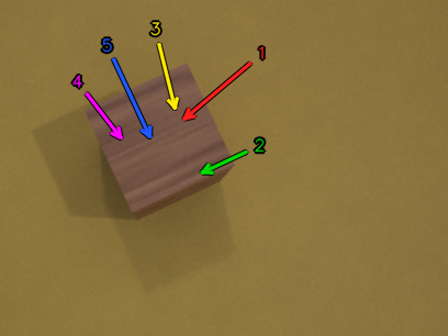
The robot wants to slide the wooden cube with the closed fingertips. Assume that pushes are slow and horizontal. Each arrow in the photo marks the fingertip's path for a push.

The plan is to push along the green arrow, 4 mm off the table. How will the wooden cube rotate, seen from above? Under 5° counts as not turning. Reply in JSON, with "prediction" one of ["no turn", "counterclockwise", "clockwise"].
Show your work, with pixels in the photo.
The push goes from [246, 152] to [202, 172].
In the photo, it goes mostly left.
The center of mass is at [159, 149]. Projected to the push's height, it's at [159, 158].
The push's line passes below the center of mass.
Pushing left, below the center of mass, turns it clockwise.
Answer: {"prediction": "clockwise"}
